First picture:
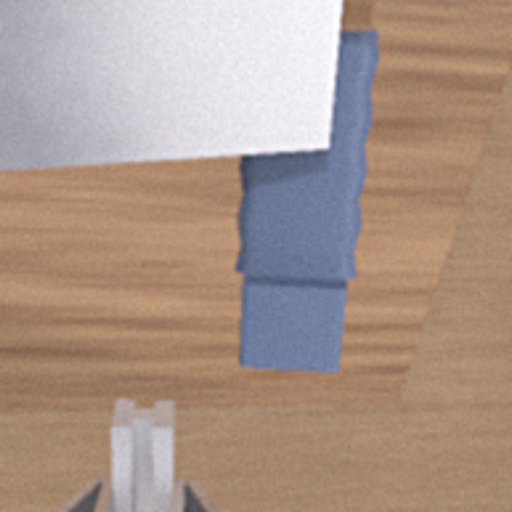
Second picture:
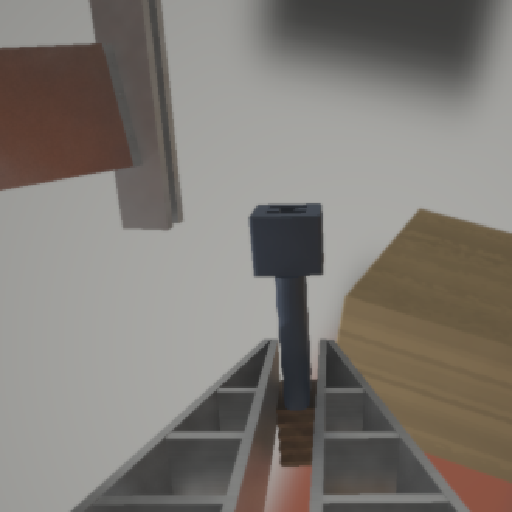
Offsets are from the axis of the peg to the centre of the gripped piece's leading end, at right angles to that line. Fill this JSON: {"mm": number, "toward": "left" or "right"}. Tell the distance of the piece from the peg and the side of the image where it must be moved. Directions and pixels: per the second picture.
{"mm": 25.6, "toward": "left"}

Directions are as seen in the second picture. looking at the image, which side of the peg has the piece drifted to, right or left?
right

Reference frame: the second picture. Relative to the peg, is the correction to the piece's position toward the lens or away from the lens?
Toward the lens

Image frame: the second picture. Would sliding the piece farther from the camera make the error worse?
Yes

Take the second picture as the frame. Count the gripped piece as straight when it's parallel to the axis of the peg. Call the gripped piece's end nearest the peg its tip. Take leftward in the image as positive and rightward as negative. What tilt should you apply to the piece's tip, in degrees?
-2°

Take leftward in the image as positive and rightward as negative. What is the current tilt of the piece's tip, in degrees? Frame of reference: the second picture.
2°
